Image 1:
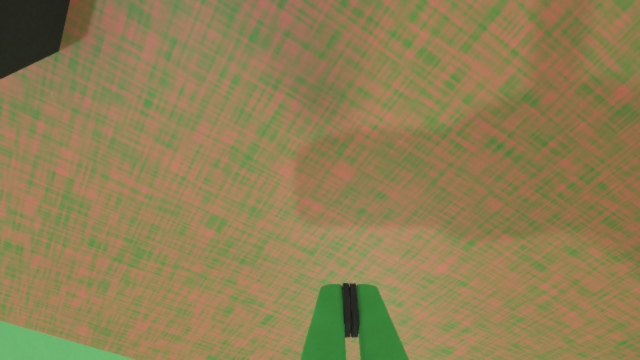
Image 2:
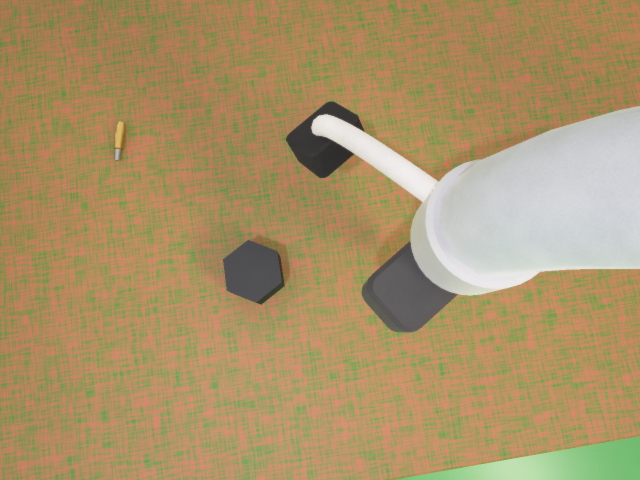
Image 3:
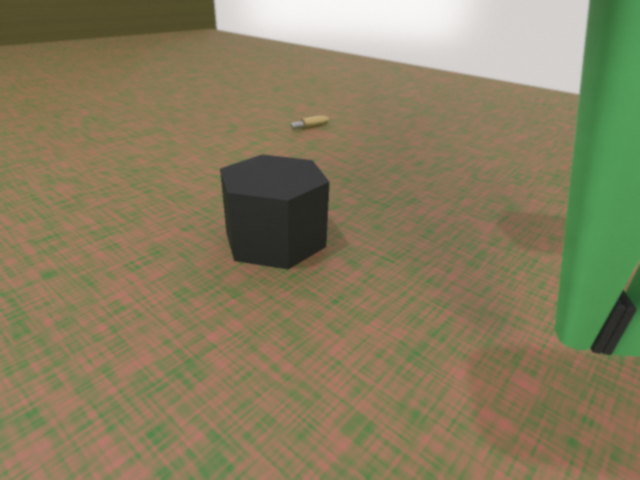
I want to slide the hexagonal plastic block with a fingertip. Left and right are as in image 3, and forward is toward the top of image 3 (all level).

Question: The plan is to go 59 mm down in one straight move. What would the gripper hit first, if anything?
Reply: The table
